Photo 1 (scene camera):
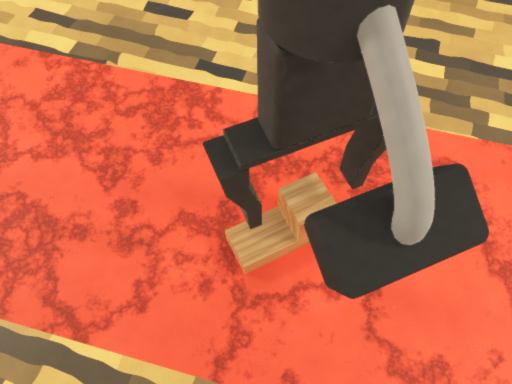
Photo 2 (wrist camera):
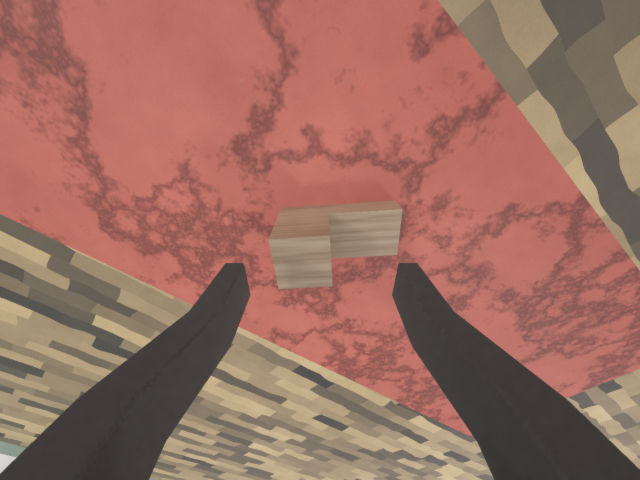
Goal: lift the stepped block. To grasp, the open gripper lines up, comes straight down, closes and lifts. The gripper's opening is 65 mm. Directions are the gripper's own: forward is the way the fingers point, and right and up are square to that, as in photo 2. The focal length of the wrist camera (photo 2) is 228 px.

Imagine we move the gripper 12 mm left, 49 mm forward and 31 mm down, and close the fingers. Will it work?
No

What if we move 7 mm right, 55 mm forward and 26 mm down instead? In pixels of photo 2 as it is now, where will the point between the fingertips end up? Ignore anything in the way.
[330, 259]

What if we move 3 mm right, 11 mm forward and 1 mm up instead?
[327, 264]

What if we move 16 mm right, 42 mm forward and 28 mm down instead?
[345, 272]

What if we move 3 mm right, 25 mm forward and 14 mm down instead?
[326, 272]

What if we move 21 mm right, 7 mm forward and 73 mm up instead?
[388, 82]

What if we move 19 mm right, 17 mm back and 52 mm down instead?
[360, 386]

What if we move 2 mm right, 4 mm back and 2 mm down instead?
[325, 291]

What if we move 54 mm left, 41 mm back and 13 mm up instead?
[111, 342]
